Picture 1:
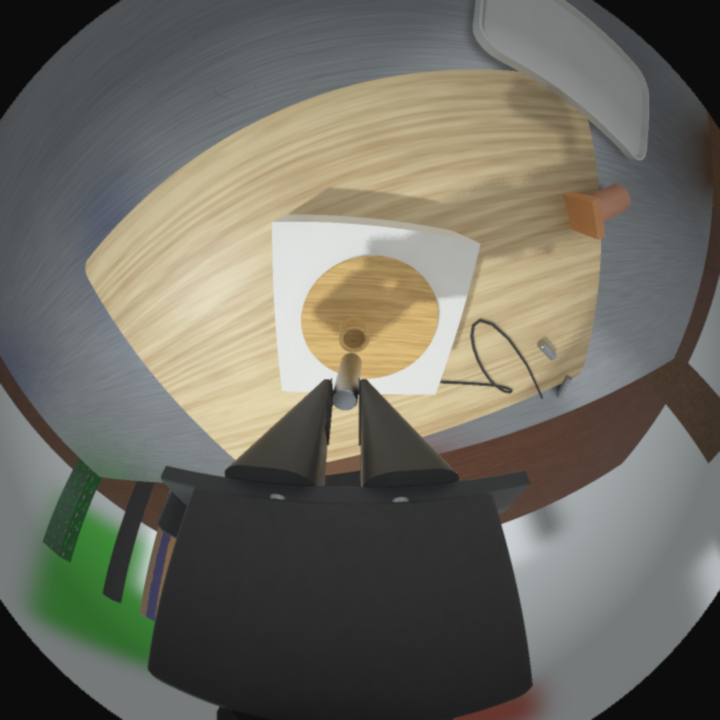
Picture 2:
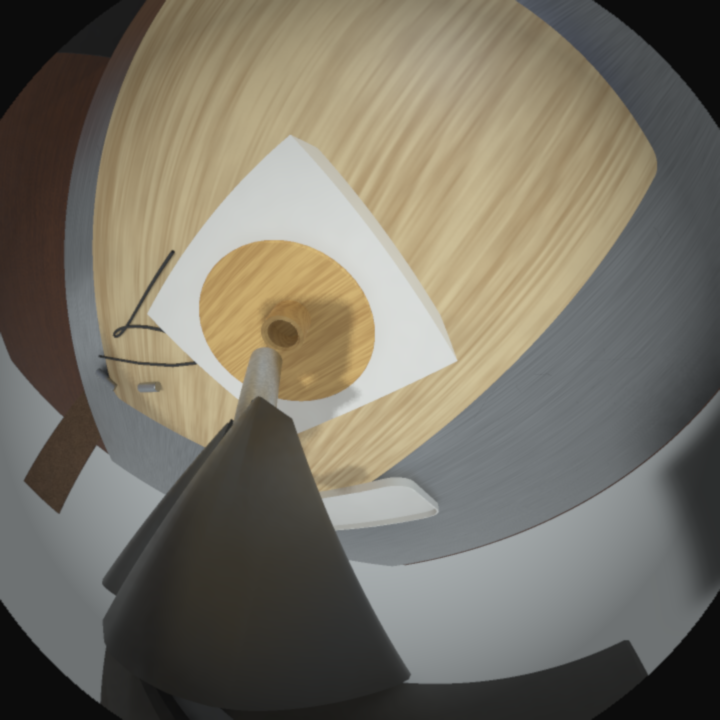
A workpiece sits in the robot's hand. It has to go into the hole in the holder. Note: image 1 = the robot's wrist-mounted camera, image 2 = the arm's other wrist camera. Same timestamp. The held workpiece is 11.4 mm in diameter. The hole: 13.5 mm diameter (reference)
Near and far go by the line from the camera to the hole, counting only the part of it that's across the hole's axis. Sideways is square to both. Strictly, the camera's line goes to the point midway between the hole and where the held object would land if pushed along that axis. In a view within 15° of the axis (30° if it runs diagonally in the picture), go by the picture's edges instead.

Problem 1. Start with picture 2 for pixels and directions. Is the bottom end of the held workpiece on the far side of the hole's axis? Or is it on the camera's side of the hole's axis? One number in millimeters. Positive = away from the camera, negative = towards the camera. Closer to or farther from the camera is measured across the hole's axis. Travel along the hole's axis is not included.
-3.1
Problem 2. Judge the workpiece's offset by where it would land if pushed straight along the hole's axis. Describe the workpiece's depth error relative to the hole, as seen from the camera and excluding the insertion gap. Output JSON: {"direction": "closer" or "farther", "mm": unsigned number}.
{"direction": "closer", "mm": 3.1}
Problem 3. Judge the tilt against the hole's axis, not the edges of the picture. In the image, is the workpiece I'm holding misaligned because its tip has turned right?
No
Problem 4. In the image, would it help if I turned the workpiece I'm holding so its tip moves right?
Yes
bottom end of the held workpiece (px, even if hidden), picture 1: [351, 361]
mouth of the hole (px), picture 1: [354, 339]
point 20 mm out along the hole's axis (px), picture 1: [356, 359]
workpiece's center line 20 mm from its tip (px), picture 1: [347, 381]
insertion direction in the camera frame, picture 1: [-0.07, -0.58, 0.81]
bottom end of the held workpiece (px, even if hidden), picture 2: [266, 359]
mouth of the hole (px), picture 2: [281, 335]
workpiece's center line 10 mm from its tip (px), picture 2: [262, 379]
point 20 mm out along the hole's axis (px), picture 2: [265, 366]
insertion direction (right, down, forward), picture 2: [0.07, -0.61, 0.79]
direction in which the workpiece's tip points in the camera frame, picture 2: [-0.12, -0.62, 0.77]
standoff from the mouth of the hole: 19.9 mm
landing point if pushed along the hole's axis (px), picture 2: [283, 329]
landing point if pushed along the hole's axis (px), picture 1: [349, 342]
